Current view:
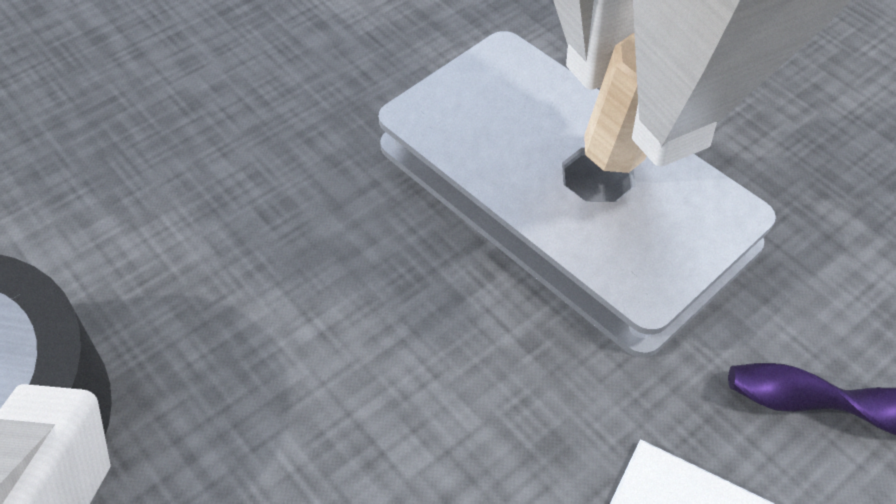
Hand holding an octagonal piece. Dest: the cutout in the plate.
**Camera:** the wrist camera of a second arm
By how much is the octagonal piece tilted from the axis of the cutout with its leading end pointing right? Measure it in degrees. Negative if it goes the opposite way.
-6

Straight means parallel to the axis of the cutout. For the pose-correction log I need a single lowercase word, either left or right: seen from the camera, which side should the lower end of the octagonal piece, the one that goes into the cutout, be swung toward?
right

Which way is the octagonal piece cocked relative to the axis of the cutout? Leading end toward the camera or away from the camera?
away

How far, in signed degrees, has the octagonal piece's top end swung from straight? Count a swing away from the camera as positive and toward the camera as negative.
-4°

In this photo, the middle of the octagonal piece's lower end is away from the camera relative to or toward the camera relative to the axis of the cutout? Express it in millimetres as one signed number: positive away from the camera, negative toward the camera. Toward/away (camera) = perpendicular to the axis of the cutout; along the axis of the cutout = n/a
3.9

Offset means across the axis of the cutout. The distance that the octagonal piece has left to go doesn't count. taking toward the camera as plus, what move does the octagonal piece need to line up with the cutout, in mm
+3.9 mm
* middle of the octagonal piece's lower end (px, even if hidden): (613, 149)
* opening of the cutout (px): (598, 174)
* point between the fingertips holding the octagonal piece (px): (635, 104)
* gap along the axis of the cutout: 4.4 mm
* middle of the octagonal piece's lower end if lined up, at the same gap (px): (601, 160)
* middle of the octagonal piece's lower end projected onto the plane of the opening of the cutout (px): (610, 163)
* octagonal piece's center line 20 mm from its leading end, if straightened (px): (627, 82)
